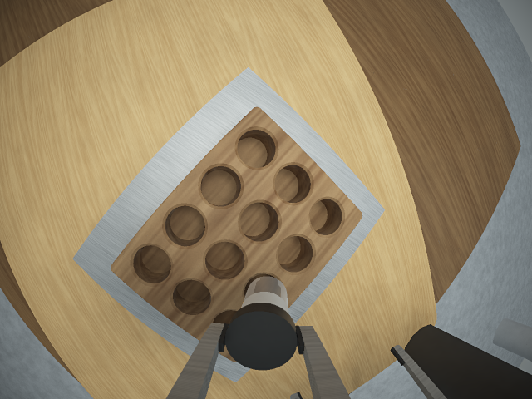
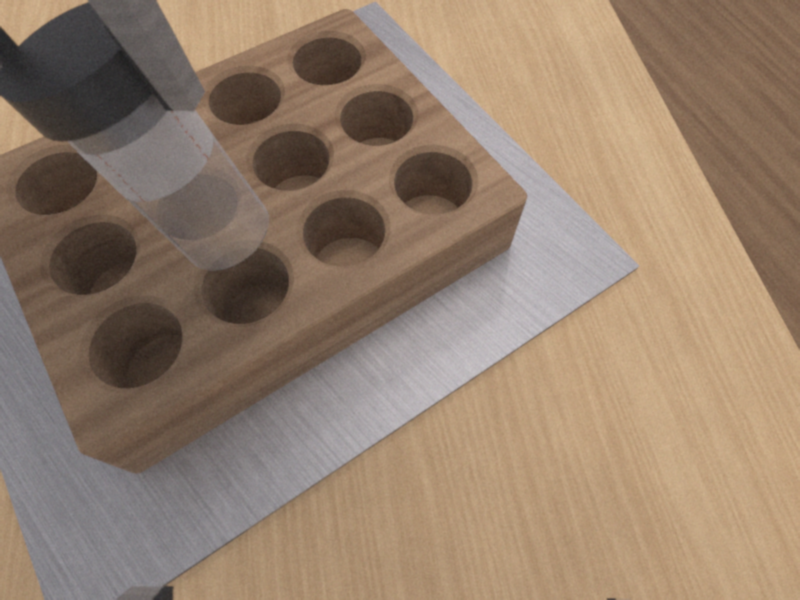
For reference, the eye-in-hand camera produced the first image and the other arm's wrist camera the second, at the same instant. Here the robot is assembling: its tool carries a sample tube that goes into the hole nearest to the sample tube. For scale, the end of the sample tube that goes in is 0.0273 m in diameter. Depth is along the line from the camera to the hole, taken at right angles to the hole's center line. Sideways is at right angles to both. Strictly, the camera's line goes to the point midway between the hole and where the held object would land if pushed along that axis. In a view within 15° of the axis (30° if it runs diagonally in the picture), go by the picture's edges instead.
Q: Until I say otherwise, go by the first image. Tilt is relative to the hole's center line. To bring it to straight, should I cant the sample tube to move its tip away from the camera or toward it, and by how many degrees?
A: Tip toward the camera, 9°
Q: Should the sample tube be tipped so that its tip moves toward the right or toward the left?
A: Its tip should move toward the left.
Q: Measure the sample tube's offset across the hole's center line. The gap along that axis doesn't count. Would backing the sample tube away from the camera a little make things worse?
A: No
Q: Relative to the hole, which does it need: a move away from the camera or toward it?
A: away
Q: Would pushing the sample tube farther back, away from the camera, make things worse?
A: No
